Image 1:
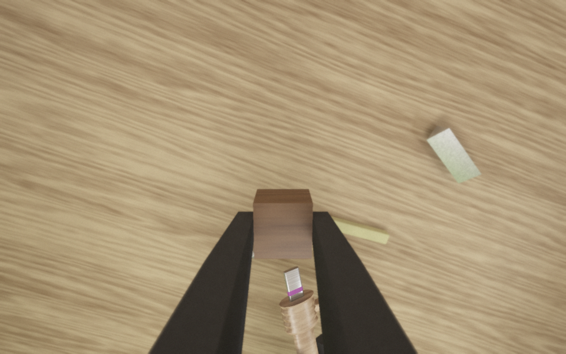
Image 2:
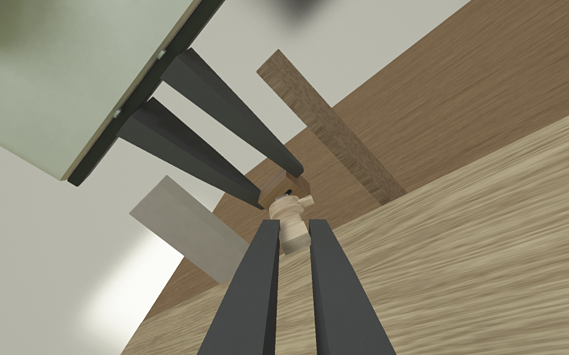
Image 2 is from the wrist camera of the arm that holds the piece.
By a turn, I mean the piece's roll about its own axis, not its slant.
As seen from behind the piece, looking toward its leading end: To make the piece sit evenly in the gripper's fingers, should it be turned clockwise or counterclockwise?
clockwise
